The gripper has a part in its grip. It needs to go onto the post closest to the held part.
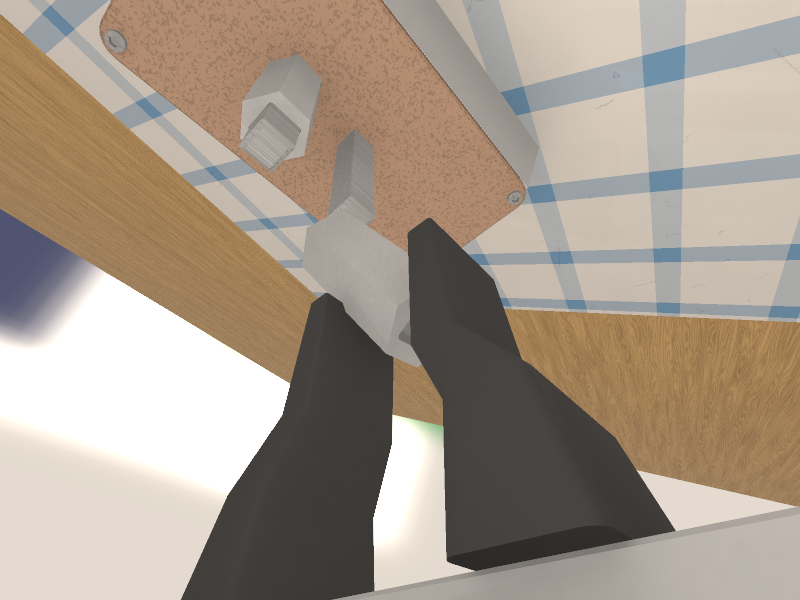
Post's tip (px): (351, 220)
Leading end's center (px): (335, 246)
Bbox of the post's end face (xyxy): [330, 202, 371, 237]
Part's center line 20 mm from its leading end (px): (378, 282)

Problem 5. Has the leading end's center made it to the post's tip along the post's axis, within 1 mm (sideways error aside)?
No
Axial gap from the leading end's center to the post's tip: 13.6 mm
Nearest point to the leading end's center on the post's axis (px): (349, 250)
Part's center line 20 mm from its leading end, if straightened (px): (330, 302)
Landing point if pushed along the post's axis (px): (338, 217)

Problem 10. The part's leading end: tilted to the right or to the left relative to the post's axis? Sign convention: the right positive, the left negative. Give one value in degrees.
-28.7

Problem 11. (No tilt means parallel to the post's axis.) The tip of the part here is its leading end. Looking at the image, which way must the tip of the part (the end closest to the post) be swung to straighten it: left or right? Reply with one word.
right

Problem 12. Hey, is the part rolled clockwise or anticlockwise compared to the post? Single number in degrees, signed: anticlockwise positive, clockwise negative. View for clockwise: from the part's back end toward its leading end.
0.0

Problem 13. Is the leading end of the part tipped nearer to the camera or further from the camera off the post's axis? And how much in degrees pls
13.4° further

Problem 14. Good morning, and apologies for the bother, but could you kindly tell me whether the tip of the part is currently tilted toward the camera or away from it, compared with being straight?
Away

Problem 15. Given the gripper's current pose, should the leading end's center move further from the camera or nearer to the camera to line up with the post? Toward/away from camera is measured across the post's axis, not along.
Further

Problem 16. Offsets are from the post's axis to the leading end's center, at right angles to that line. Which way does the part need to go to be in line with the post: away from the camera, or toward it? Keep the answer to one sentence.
It needs to go away from the camera.

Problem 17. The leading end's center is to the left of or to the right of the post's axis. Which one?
Left
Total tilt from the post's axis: 31.4°
